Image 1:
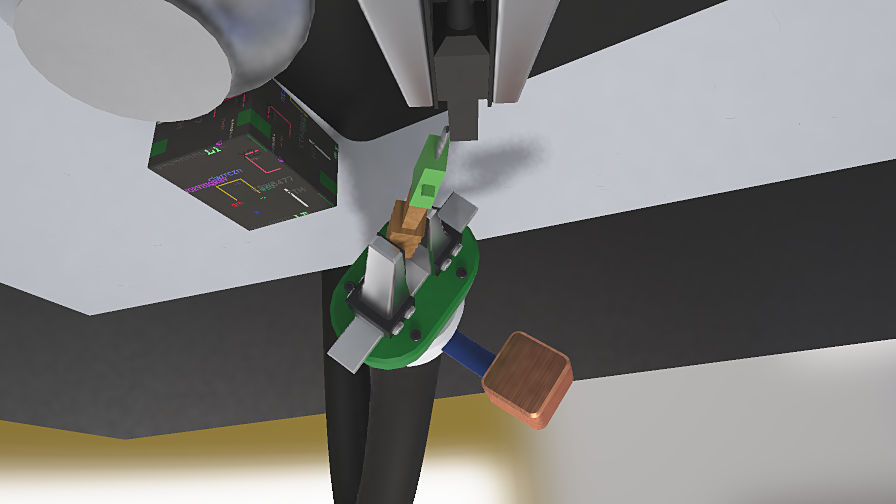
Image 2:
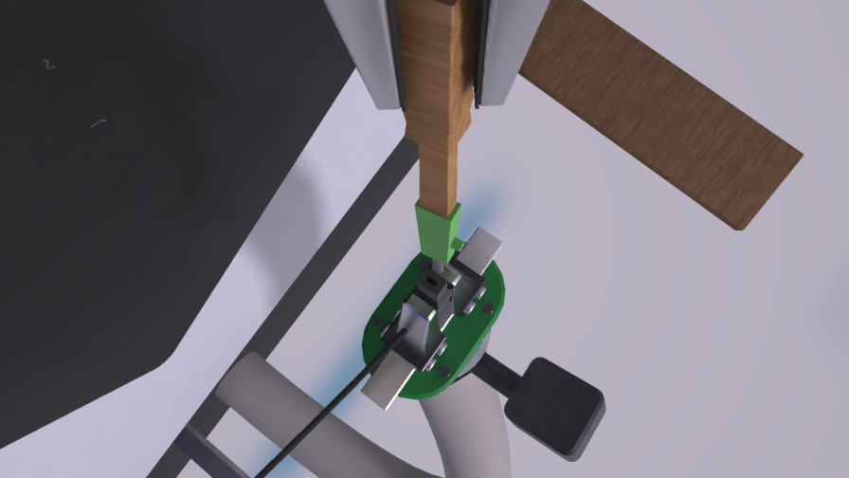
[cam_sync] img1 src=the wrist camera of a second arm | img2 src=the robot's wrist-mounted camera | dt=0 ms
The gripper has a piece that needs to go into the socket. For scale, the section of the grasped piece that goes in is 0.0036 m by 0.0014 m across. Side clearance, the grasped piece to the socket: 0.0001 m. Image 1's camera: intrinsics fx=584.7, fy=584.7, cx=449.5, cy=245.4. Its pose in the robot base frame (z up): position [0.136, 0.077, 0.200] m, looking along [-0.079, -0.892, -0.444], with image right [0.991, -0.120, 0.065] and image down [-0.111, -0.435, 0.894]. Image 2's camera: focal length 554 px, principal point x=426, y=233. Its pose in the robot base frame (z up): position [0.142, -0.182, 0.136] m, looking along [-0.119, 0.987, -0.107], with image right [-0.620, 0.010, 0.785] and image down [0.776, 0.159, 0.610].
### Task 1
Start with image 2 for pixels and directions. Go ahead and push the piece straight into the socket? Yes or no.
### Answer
No. Swing the piece's rear end 15° down in the image, pivoting on its tip. Roll it 7° clockwise, as seen from its rear end. Move the piece 2 mm left and 3 mm down in the image. Then slide it straight in.
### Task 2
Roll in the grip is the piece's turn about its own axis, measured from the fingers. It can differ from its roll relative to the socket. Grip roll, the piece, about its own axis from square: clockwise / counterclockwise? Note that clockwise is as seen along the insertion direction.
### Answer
clockwise
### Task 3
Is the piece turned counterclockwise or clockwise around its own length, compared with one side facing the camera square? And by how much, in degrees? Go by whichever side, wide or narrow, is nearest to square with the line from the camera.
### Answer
clockwise, 28°
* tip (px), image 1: x=447, y=129
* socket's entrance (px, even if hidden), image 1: x=463, y=124
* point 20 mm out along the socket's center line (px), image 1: x=464, y=174
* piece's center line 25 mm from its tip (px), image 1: x=428, y=173
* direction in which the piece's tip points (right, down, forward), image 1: [0.18, -0.23, -0.96]
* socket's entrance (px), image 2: x=432, y=281
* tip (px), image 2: x=437, y=272
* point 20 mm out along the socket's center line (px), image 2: x=431, y=267
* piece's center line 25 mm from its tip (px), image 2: x=438, y=229
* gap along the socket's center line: 2 mm
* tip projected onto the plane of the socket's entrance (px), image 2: x=437, y=273
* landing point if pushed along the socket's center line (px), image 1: x=447, y=124
